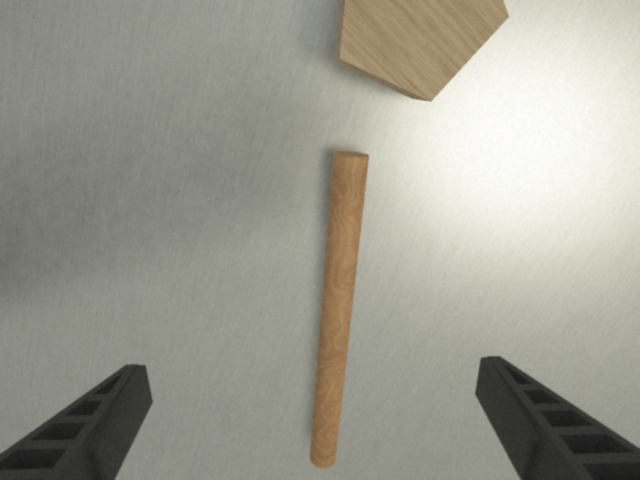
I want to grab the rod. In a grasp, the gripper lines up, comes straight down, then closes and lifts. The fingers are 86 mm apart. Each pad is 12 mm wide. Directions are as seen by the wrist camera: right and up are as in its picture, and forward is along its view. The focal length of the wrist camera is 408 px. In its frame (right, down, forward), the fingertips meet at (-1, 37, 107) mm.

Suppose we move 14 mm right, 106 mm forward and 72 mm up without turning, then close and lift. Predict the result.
It's held firmly, and lifts cleanly.

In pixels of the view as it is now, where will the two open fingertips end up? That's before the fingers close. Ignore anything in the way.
(262, 174) and (425, 171)

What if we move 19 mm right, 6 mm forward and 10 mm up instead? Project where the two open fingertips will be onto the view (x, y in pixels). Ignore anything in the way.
(229, 339) and (537, 332)

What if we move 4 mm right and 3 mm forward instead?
(169, 378) and (487, 371)

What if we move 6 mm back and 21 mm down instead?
(139, 477) and (486, 468)

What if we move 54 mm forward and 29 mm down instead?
(207, 408) and (424, 402)

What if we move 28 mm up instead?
(150, 274) and (476, 268)

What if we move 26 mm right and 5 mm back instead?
(245, 390) and (586, 381)
